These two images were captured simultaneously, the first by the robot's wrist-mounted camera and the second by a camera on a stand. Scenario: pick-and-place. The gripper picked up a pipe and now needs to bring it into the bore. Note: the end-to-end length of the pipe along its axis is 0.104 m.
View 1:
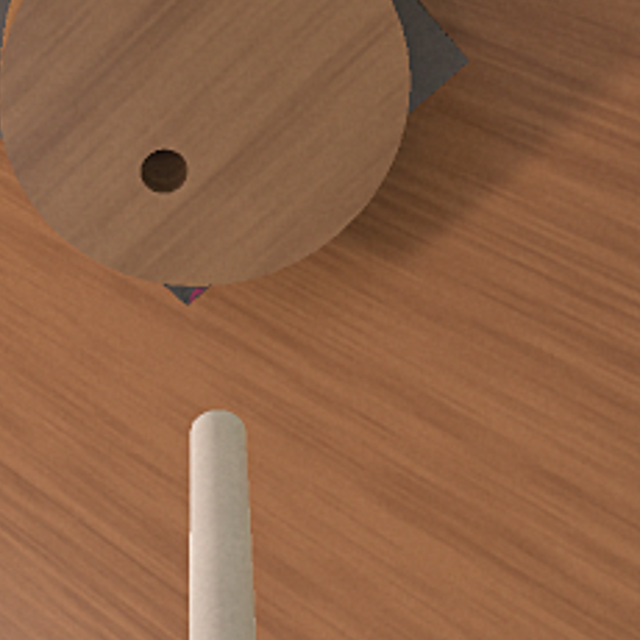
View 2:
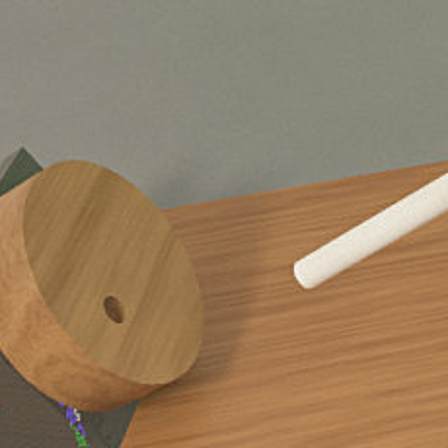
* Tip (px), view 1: [218, 433]
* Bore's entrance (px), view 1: [164, 171]
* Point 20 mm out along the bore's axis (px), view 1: [172, 228]
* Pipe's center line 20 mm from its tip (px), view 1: [220, 527]
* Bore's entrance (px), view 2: [114, 309]
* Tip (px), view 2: [304, 275]
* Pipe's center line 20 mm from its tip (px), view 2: [370, 237]
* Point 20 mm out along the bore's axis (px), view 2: [174, 276]
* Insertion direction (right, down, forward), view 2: [-0.81, 0.40, 0.44]
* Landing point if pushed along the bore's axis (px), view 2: [141, 361]
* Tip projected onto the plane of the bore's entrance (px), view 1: [189, 252]
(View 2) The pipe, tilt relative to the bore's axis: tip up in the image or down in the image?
Down
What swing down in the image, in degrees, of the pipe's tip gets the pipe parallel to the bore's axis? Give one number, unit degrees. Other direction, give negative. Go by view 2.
-2.0
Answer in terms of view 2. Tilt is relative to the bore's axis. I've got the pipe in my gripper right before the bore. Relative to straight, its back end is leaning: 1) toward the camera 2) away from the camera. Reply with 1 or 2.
1
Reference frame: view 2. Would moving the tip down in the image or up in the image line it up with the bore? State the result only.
Up
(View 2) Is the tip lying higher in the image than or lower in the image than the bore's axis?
Lower
